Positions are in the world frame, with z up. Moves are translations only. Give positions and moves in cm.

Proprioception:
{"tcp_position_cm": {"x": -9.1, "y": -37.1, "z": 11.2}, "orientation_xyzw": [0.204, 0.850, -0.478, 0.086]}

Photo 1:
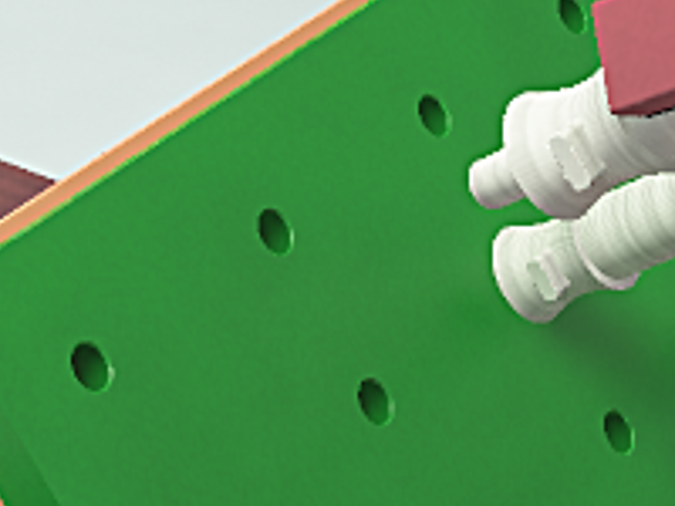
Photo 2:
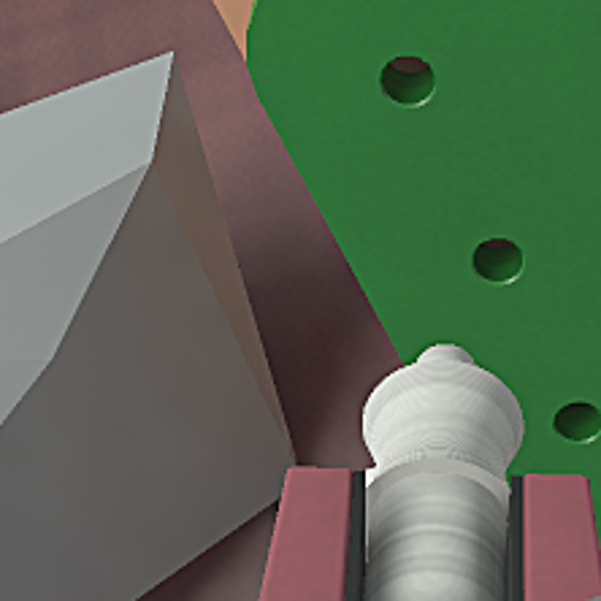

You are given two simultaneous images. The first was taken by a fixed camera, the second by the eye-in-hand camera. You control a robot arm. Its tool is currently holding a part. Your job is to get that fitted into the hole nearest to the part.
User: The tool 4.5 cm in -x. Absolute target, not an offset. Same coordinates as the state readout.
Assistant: {"x": -13.6, "y": -37.1, "z": 11.2}
